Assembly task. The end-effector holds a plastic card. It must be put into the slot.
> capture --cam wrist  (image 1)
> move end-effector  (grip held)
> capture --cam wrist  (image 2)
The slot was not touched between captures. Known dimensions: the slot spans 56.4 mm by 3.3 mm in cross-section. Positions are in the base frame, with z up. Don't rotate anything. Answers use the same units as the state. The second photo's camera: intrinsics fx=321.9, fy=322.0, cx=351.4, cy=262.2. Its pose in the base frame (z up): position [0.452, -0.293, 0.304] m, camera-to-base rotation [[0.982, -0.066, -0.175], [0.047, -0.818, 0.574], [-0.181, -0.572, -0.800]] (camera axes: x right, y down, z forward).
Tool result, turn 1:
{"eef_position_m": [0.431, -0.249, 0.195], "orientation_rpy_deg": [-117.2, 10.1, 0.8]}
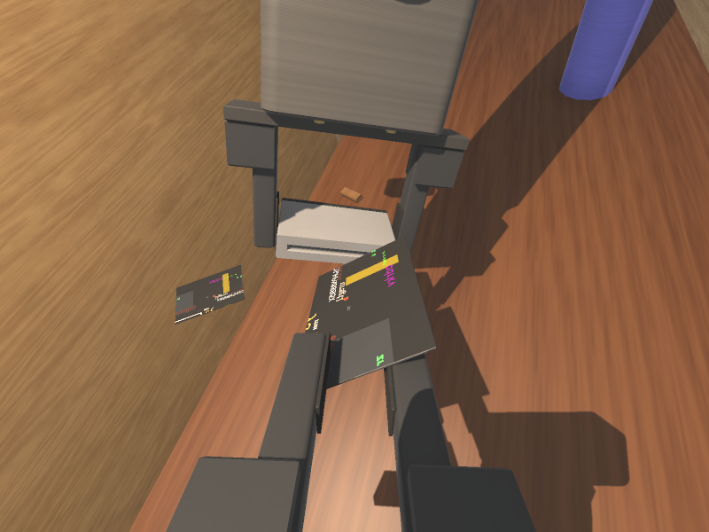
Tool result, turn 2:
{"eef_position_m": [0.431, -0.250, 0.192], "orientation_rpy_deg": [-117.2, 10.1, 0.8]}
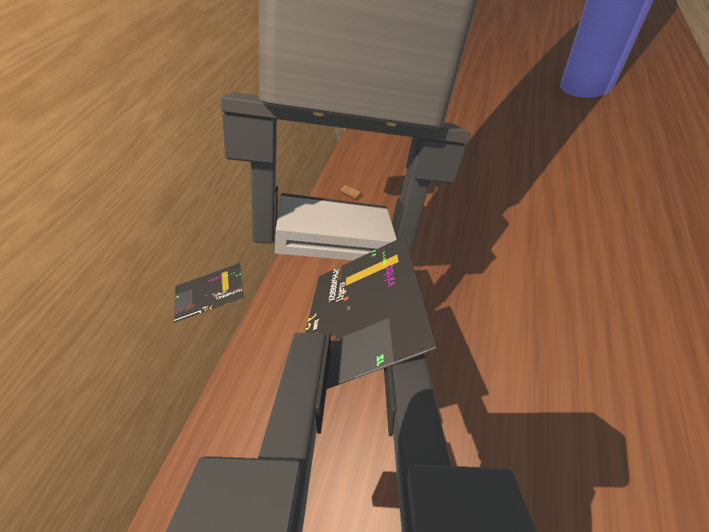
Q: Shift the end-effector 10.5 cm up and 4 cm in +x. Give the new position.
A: [0.471, -0.250, 0.297]
